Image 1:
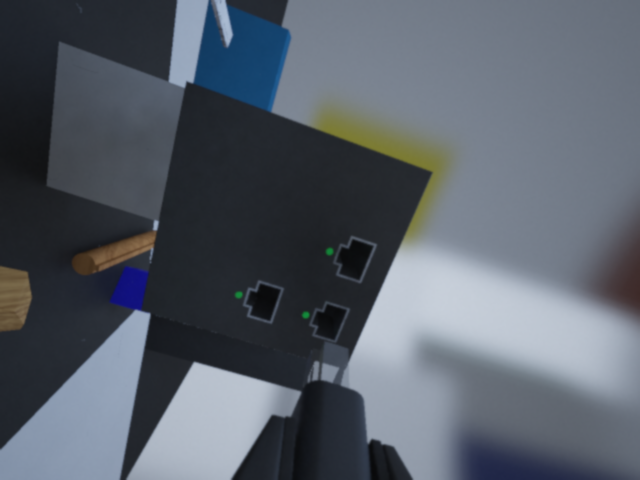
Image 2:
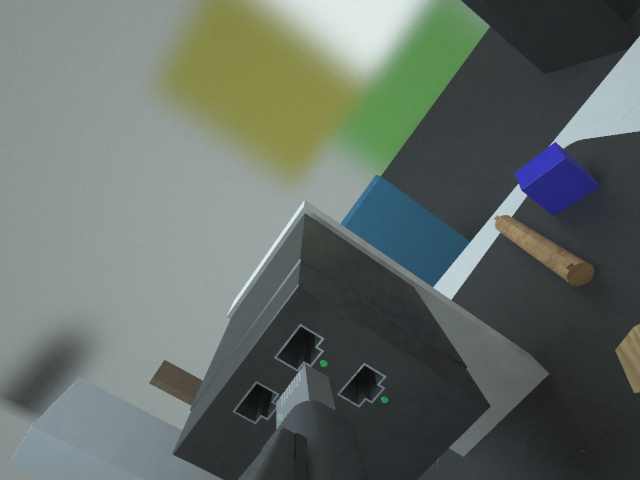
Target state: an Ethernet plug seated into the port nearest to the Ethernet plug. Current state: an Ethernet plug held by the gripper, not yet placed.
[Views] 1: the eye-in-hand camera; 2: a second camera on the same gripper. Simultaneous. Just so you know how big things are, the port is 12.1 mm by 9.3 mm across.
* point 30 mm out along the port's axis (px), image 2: [293, 439]
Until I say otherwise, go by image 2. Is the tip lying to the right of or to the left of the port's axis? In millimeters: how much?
1 mm right
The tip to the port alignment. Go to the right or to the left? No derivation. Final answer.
left
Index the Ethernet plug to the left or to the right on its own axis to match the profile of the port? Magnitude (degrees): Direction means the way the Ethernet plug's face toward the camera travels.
0.0 degrees
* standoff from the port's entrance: 17 mm
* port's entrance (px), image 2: [299, 348]
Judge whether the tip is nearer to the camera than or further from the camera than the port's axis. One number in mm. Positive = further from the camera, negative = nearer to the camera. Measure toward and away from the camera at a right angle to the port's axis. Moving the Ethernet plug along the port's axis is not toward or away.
-1
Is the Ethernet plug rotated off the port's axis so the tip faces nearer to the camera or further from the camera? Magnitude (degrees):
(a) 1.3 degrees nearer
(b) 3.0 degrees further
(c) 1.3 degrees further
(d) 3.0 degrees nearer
b
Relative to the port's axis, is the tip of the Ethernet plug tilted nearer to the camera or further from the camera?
further
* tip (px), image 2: [302, 388]
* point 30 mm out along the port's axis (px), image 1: [336, 395]
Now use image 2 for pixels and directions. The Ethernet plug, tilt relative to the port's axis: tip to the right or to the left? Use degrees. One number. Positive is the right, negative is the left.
-5.3
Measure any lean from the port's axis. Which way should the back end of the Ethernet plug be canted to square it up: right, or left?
It should be canted left.
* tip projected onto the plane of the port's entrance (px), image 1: [327, 325]
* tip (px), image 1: [329, 360]
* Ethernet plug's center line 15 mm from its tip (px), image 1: [326, 410]
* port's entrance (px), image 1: [330, 322]
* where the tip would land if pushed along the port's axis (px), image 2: [304, 345]
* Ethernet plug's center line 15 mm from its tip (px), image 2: [307, 441]
